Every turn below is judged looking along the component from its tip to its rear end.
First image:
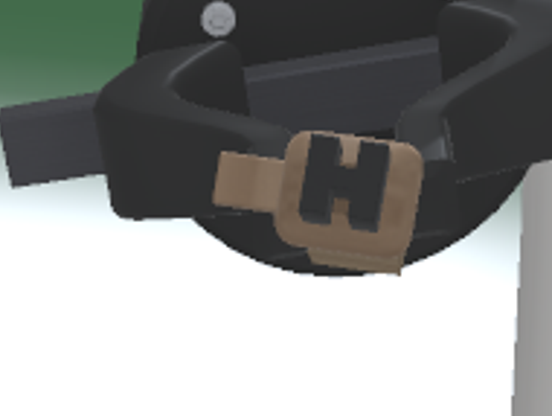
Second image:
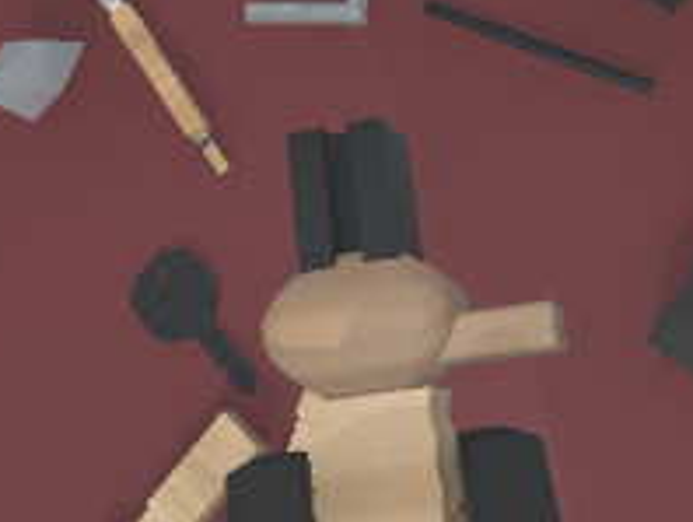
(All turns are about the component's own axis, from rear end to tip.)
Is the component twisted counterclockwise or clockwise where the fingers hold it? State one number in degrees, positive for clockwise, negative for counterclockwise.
17
